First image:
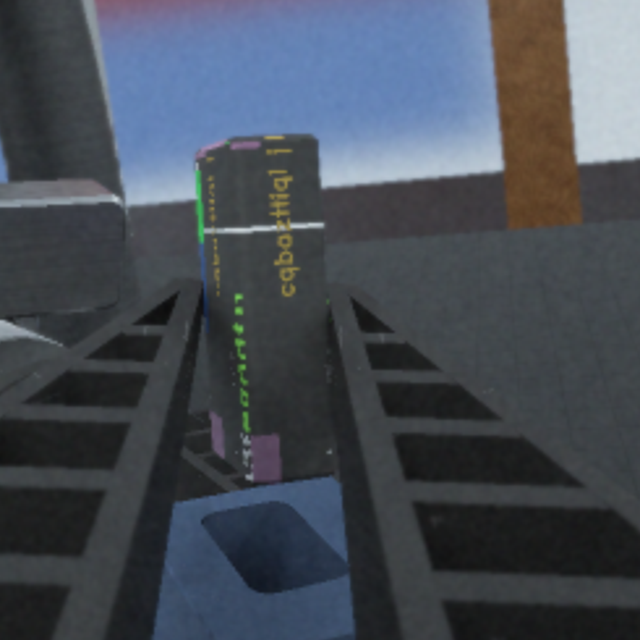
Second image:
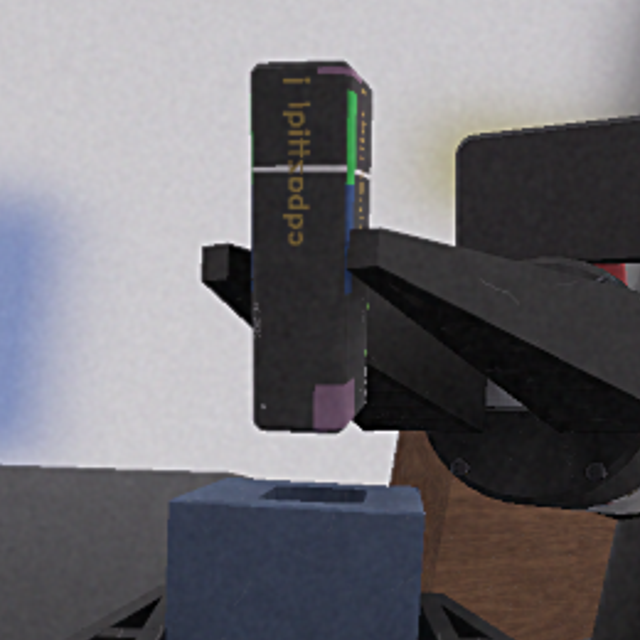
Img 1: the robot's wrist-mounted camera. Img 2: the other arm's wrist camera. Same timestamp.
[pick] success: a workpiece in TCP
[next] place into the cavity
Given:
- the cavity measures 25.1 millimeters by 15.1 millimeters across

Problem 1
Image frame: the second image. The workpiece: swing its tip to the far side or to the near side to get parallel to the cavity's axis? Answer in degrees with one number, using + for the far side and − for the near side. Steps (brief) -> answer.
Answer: If it were straight, the workpiece would be seen about 89° from end-on
It's seen about 79° from end-on
Its rear end leans 89 - 79 = 10° to the near side, so its tip points to the far side
Answer: -10
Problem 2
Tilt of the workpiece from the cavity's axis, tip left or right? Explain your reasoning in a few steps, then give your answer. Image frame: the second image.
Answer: Tip at [312, 418]
30 mm back along its center line: [314, 208]
If it were straight, that would be at [321, 212]
The difference has a component of 6.9 px left
At about 6.96 px/mm, that's 6.9 / 6.96 = 1.0 mm
Its rear end leans asin(1.0 / 30) = 2° that way, so its tip points right
Answer: right
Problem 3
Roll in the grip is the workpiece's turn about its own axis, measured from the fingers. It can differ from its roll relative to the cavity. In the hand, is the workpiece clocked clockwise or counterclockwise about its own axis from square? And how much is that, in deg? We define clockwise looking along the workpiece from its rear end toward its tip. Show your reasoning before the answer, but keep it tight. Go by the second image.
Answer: Across its tip, its midline runs from [274, 416] to [350, 420]
Square in the fingers, that would run from [278, 414] to [346, 422]
So it's rolled about 17° counterclockwise
Answer: counterclockwise, 17 degrees
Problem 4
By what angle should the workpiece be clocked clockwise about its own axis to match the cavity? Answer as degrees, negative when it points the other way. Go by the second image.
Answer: -5
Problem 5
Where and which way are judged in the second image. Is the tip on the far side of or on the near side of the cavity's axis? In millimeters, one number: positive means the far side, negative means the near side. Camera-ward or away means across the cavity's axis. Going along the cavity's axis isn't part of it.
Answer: -1.4
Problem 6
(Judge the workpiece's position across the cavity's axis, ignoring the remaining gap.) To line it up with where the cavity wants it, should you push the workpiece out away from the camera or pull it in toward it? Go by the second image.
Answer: Push out
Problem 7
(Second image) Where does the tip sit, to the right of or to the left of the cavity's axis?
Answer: left
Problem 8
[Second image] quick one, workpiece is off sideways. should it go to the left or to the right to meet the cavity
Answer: to the right
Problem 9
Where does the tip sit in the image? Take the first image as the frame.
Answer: [273, 463]
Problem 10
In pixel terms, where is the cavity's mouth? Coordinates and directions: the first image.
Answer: [271, 543]
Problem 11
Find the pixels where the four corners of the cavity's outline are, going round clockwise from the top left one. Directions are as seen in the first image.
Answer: [195, 515], [283, 498], [357, 574], [256, 598]
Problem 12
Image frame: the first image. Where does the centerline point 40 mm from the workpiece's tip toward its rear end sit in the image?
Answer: [255, 190]
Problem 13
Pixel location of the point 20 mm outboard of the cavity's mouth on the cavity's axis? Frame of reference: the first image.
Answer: [270, 412]
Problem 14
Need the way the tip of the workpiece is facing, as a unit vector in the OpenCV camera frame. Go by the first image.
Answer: [0.07, 1.00, -0.02]
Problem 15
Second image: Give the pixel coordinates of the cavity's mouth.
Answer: [316, 494]
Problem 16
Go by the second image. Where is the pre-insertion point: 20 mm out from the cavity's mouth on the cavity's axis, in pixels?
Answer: [322, 362]
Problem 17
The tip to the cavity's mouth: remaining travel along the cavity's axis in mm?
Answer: 11.5 mm
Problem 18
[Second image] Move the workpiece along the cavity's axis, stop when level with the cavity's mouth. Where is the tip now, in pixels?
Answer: [308, 494]
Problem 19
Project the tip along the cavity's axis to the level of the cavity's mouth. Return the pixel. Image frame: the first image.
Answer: [274, 537]
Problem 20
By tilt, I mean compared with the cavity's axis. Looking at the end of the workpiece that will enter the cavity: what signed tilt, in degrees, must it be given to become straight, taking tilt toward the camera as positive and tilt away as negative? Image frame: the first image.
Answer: -10°
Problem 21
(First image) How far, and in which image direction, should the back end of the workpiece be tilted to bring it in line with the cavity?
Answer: 3° to the right
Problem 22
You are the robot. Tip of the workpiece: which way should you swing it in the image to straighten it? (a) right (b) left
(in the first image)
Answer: b
